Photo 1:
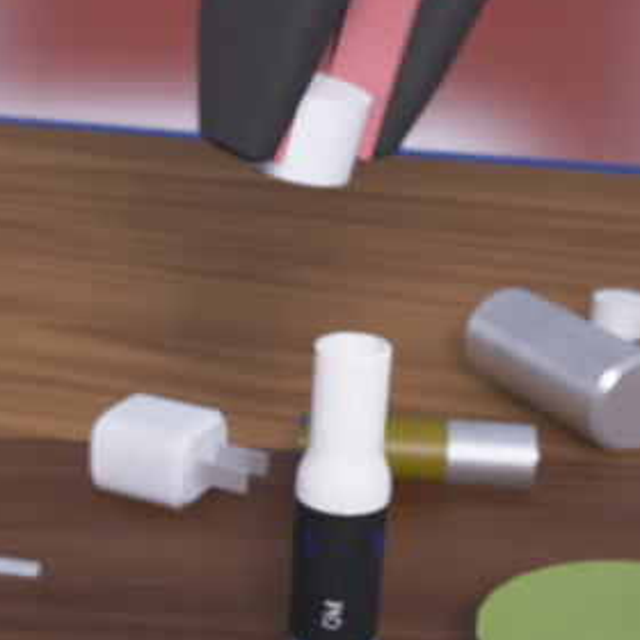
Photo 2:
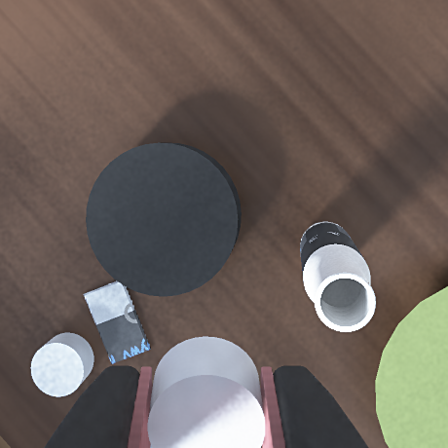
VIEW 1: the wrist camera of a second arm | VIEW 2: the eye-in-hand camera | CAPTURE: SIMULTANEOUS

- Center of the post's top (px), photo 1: (353, 345)
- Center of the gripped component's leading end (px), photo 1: (290, 165)
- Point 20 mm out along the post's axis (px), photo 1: (361, 240)
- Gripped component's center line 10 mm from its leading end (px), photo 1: (307, 105)
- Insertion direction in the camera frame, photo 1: [0.00, 0.92, 0.40]
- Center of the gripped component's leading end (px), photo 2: (206, 384)
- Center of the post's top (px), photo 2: (345, 302)
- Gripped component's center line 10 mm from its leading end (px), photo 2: (206, 416)
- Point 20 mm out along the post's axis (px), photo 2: (353, 325)
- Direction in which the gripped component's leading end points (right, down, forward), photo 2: [0.00, -0.23, 0.97]
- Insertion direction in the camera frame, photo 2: [0.12, -0.04, 0.99]
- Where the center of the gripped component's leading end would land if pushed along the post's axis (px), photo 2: (225, 327)
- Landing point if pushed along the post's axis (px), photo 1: (278, 389)

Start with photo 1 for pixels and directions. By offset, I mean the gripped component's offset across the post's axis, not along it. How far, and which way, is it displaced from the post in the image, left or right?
12.7 mm left

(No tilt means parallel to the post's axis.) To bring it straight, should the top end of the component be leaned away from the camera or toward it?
Lean it 2 degrees away from the camera.

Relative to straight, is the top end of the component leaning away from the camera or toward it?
It leans 2 degrees toward the camera.

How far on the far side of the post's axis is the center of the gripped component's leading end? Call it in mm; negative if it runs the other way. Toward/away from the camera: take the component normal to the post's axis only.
-25.5

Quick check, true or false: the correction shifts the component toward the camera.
False

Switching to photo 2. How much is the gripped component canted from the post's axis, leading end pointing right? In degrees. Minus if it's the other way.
-7

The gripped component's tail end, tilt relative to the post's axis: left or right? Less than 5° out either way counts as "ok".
Right
